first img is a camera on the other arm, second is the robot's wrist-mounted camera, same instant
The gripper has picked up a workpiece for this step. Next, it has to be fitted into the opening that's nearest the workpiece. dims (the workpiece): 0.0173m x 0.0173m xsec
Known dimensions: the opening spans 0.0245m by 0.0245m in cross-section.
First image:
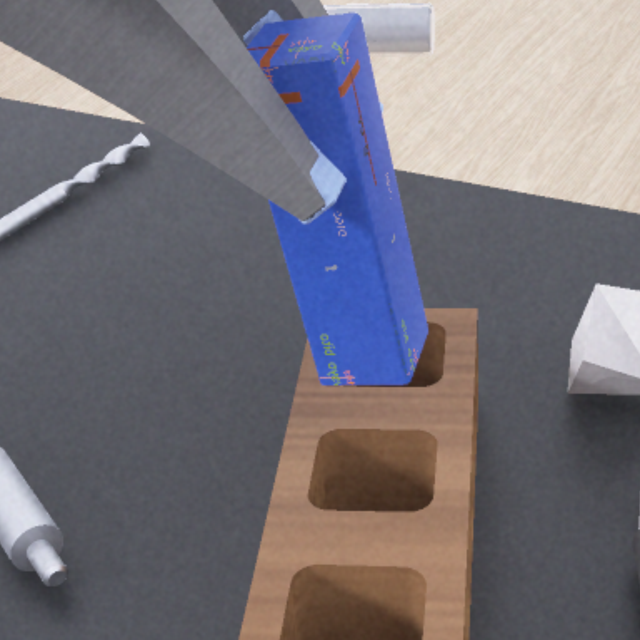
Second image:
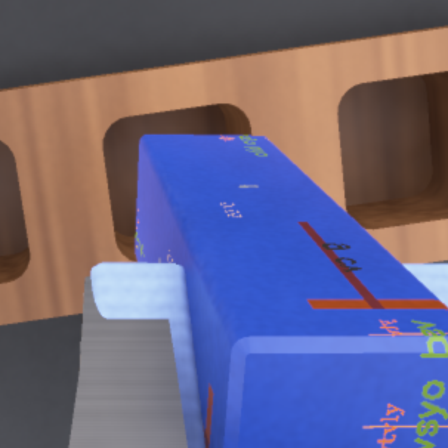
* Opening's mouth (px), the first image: (373, 468)
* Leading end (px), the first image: (375, 359)
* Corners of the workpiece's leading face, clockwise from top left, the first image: (347, 335), (425, 333), (406, 384), (325, 385)
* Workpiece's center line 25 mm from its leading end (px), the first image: (347, 243)
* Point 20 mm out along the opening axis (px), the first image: (367, 388)
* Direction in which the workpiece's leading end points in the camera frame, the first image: [0.22, 0.79, 0.57]
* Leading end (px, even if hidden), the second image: (200, 196)
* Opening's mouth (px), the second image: (182, 184)
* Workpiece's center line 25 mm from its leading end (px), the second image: (237, 261)
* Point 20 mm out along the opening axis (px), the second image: (201, 202)
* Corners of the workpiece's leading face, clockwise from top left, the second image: (144, 138), (262, 140), (252, 251), (140, 250)
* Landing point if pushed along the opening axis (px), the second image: (175, 173)
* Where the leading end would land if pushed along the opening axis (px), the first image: (383, 465)
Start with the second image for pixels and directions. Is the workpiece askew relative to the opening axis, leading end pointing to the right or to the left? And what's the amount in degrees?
1 deg left
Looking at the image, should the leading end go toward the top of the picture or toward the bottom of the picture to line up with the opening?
Down
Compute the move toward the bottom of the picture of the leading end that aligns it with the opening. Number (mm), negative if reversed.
1.7
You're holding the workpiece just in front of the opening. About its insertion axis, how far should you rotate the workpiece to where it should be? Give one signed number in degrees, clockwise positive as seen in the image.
-9°
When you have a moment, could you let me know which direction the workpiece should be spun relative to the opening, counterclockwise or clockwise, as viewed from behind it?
Counterclockwise
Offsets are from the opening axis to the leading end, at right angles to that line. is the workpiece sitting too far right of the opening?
no
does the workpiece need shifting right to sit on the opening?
yes
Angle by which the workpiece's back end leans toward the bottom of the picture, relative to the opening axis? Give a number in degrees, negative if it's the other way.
8
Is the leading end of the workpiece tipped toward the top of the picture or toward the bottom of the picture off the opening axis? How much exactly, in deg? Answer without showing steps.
8 deg up
